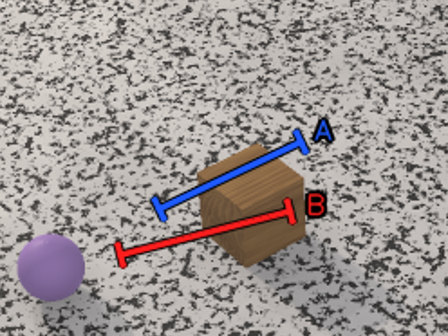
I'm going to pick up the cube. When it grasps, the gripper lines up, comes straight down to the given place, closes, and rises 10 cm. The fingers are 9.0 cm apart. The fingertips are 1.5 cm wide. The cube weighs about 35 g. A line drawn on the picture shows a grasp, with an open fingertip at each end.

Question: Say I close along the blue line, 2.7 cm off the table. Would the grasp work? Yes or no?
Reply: Yes
